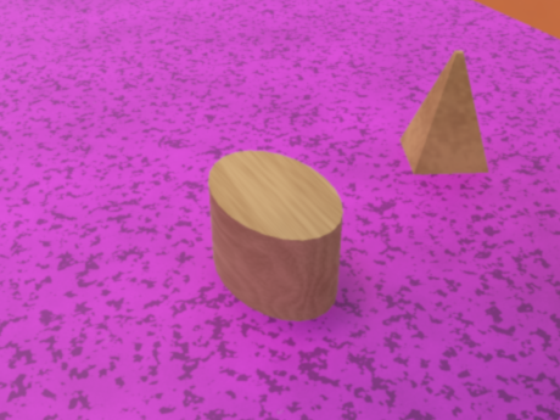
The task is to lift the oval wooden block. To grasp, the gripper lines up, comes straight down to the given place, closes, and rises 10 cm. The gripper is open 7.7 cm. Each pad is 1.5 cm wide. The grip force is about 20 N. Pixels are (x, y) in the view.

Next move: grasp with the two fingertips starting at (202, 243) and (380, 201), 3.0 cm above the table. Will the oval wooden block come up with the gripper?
Yes
